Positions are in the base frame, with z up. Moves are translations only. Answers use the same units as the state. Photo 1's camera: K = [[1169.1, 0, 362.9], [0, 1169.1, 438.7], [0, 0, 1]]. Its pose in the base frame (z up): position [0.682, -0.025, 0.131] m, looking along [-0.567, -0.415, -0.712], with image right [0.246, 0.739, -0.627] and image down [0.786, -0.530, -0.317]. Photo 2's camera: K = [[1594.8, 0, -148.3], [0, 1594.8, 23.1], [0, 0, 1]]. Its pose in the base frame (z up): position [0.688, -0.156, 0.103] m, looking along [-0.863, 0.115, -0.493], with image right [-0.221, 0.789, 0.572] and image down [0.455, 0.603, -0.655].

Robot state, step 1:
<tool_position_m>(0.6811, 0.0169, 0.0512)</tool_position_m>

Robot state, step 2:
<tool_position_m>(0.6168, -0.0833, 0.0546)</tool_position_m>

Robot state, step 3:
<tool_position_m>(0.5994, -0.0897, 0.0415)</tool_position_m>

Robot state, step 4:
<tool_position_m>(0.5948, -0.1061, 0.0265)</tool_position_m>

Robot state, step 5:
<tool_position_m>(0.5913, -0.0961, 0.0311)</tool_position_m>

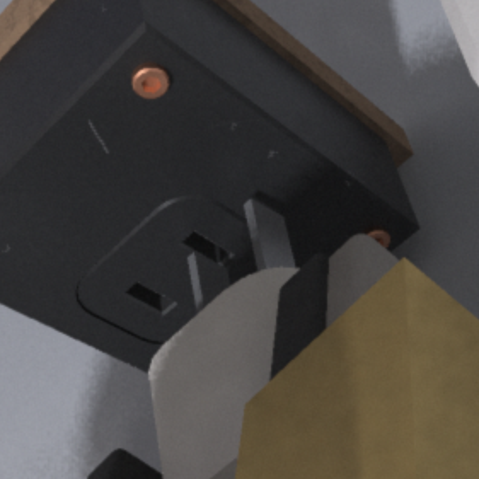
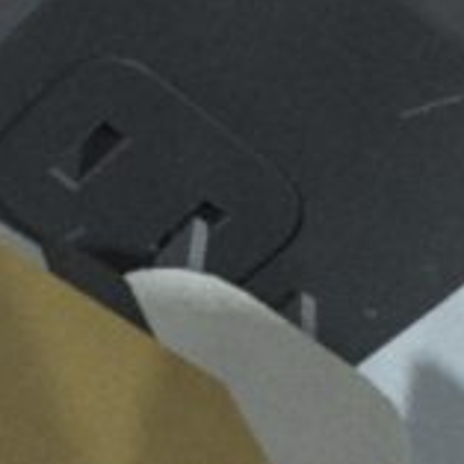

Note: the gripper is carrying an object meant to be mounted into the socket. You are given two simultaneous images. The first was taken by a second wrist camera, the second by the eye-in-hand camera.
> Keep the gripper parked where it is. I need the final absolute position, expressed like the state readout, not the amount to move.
(0.5913, -0.0961, 0.0311)
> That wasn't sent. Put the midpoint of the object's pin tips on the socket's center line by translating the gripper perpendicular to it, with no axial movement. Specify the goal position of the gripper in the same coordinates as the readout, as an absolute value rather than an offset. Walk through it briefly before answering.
Now at (0.5913, -0.0961, 0.0311)
Move by (0.0000, -0.0120, -0.0002)
x: 0.5913 + 0.0000 = 0.5913
y: -0.0961 - 0.0120 = -0.1081
z: 0.0311 - 0.0002 = 0.0309
Final answer: (0.5913, -0.1081, 0.0309)
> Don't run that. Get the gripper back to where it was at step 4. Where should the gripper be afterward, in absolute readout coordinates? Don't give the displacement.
(0.5948, -0.1061, 0.0265)
